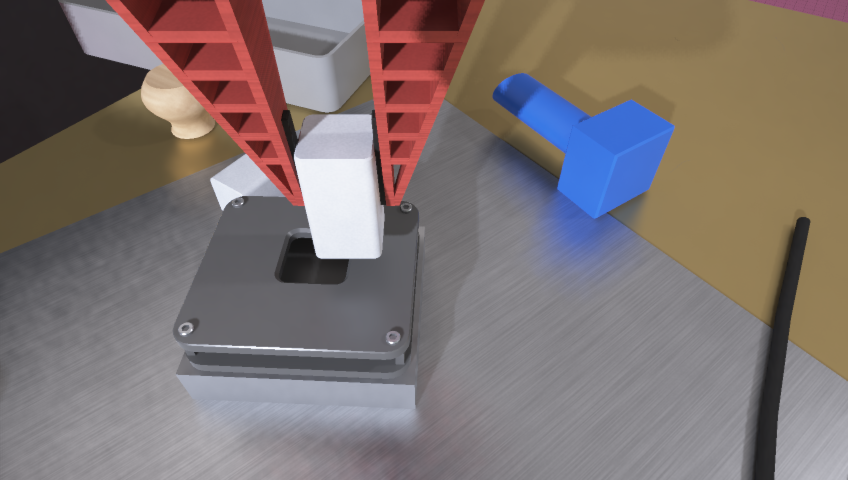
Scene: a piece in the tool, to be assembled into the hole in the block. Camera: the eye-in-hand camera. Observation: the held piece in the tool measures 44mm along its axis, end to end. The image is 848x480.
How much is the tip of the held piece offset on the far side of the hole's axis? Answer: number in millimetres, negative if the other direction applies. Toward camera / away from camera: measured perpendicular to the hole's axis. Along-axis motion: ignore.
-4.2
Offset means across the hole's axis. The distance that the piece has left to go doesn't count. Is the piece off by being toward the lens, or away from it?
Toward the lens, 4.2 mm.
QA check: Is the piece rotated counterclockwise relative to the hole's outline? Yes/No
Yes
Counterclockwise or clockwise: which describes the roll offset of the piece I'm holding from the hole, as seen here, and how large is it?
Counterclockwise, 3°.
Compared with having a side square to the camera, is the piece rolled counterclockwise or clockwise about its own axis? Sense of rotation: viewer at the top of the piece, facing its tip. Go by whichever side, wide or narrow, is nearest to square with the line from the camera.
clockwise
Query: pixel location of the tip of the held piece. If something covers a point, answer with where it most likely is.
(351,235)
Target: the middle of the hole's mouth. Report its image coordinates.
(316,255)
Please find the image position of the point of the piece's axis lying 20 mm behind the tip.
(345,194)
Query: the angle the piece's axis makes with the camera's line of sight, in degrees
43
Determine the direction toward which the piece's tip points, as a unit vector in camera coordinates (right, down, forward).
[0.00, 0.67, 0.74]
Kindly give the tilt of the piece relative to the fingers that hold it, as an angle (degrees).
9
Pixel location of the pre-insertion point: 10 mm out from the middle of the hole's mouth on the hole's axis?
(312,237)
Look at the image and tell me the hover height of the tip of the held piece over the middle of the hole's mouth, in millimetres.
11.6
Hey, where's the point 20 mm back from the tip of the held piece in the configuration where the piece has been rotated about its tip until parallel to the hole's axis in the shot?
(345,194)
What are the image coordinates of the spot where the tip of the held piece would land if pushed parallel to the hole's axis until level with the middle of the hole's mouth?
(354,256)
